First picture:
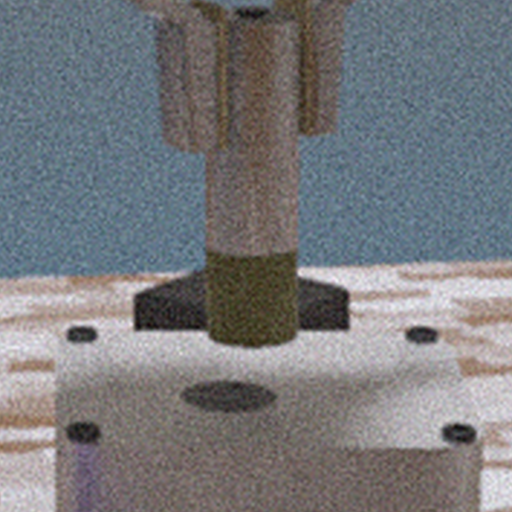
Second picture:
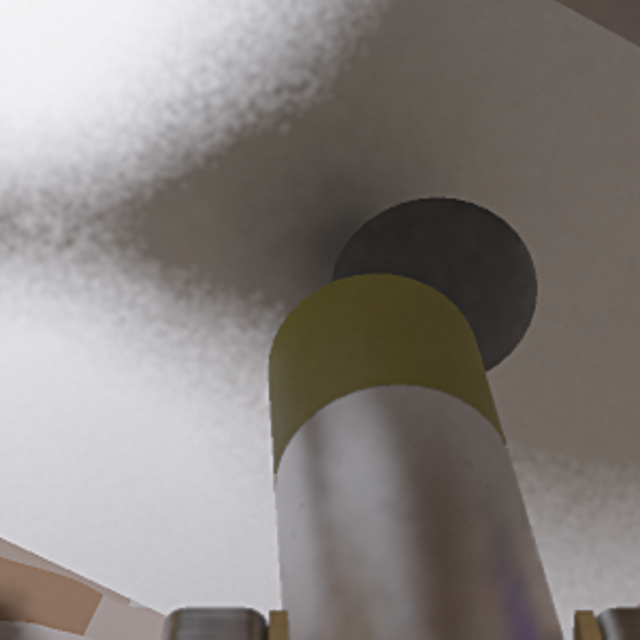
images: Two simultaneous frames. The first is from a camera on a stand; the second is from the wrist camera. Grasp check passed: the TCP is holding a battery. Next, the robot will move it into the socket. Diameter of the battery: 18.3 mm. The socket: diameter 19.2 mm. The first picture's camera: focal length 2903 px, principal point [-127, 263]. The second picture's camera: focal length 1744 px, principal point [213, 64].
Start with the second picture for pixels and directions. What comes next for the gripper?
Move the battery 7 mm right. Then push it straight in.
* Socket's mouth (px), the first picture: [228, 396]
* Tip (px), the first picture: [252, 336]
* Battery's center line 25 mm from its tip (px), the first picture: [252, 215]
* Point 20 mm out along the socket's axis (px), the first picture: [230, 300]
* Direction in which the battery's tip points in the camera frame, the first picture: [0.03, 0.97, 0.26]
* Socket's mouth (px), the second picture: [433, 294]
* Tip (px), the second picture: [373, 367]
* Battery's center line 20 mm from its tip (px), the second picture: [396, 497]
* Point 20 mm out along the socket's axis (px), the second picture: [462, 398]
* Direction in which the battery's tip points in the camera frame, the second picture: [0.00, -0.33, 0.94]
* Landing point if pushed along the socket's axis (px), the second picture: [362, 311]
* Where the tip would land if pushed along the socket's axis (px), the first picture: [251, 388]
